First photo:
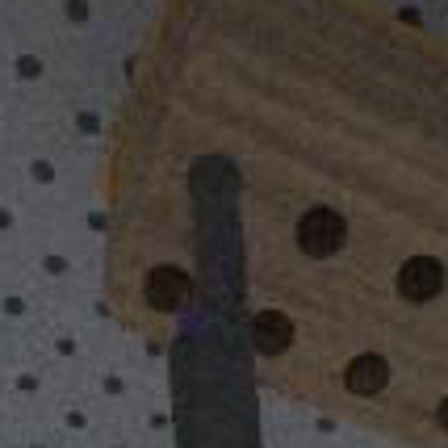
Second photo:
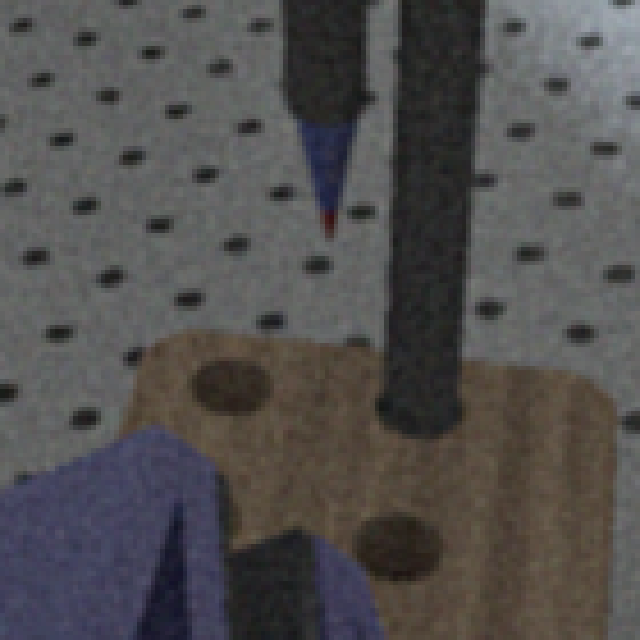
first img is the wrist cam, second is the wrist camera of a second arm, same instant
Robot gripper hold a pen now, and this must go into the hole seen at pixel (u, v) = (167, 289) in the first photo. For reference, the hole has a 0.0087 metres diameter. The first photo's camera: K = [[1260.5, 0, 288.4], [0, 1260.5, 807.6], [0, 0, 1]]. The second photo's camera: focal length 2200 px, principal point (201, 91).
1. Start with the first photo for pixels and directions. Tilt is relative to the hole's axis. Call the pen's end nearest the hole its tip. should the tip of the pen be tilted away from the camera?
yes

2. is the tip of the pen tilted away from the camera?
no

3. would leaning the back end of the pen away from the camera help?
no

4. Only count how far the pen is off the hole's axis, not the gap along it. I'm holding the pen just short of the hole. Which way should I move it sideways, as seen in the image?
Left.

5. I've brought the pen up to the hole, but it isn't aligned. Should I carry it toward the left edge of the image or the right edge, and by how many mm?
The left edge, 2.9 mm

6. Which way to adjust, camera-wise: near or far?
Far.
